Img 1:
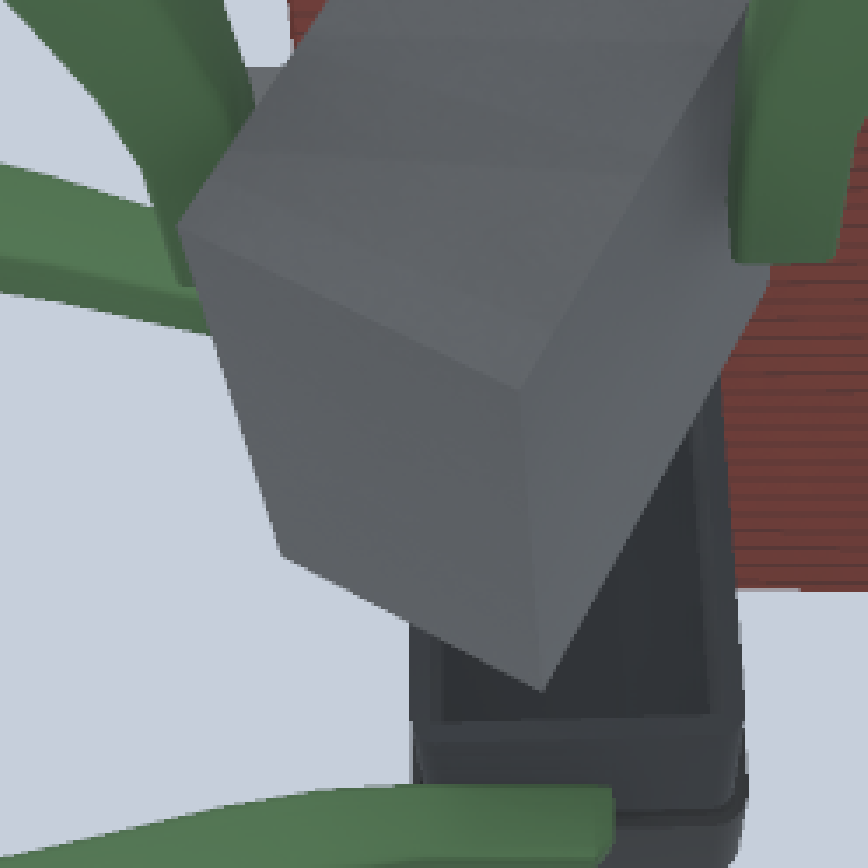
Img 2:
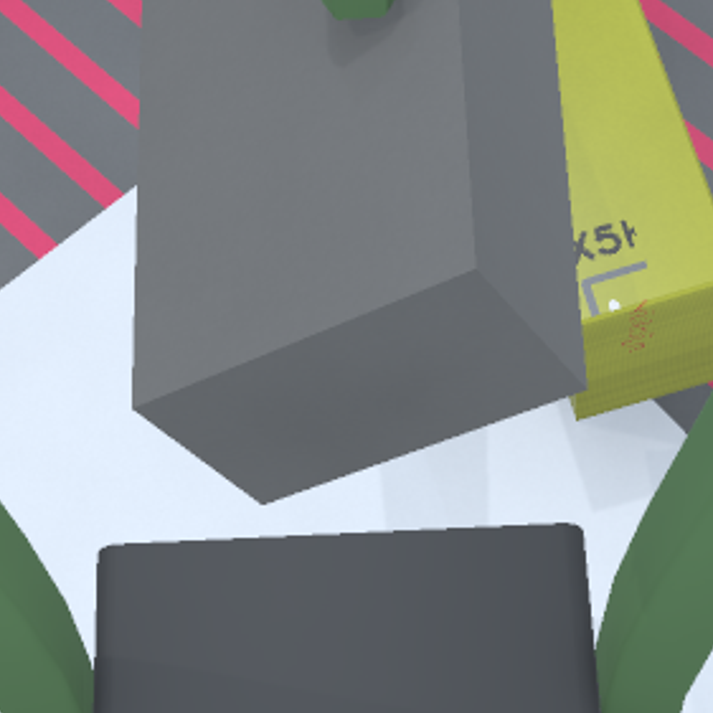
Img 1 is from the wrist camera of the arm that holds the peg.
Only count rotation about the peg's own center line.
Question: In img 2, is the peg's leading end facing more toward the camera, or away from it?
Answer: toward
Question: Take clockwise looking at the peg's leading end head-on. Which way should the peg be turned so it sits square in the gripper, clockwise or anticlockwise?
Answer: clockwise
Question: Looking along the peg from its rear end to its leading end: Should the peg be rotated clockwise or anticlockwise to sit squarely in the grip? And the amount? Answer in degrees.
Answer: anticlockwise, 30.2°
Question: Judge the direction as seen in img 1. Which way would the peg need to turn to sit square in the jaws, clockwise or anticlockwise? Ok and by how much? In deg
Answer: anticlockwise, 30.2°
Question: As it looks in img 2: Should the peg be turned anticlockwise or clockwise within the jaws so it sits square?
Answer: clockwise
